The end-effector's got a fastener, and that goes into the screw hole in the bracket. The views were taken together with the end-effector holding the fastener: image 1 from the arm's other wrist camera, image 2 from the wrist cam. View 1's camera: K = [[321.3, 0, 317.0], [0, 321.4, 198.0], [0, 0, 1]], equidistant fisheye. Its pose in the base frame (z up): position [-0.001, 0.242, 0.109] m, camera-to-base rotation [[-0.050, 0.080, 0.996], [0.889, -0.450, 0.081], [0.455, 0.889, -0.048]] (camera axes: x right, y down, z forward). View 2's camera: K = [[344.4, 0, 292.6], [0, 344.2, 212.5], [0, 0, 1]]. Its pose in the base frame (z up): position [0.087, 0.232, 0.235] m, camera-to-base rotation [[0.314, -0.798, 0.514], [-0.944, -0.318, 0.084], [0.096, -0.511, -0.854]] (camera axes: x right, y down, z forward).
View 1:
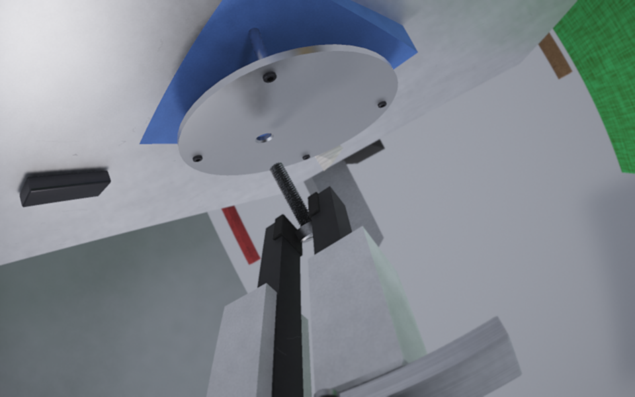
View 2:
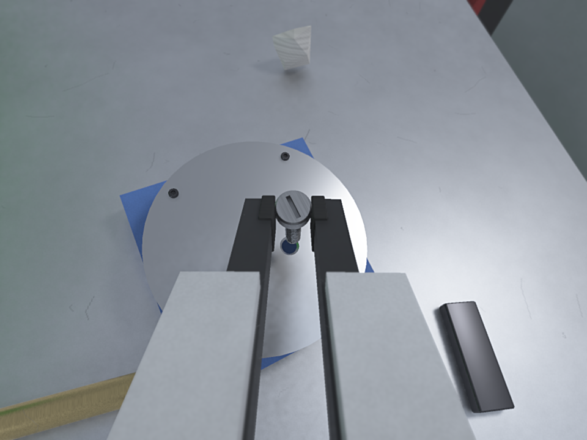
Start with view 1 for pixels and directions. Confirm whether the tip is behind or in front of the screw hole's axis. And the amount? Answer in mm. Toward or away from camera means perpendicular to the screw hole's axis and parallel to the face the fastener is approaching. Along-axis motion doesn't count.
in front, 0.7 mm
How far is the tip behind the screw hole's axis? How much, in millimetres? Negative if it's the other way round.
-0.7
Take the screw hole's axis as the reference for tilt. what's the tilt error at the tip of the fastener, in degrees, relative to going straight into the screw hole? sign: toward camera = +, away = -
-5°
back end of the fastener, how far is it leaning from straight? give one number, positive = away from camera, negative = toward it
-5°
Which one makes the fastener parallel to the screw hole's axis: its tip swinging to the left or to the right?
right
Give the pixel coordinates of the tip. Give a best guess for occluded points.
x=275, y=166
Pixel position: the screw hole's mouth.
x=264, y=138
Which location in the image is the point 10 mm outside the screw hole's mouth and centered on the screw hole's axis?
x=269, y=154
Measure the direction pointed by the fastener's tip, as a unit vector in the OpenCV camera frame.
[-0.48, -0.84, 0.25]
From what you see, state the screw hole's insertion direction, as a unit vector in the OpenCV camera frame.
[-0.33, -0.92, 0.19]
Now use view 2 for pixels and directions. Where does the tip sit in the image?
x=293, y=236
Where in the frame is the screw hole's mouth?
x=289, y=245
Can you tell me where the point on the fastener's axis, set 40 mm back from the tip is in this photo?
x=293, y=209
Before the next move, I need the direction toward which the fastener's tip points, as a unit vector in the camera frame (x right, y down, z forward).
[0.00, 0.34, 0.94]
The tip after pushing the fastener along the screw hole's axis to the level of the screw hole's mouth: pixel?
x=287, y=245
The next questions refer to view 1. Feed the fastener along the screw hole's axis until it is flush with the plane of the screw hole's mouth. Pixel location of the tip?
x=266, y=137
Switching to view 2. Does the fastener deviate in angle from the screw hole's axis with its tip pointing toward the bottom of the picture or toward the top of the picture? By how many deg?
up, 1°
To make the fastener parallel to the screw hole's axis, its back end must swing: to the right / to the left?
right
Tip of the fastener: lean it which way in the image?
Left
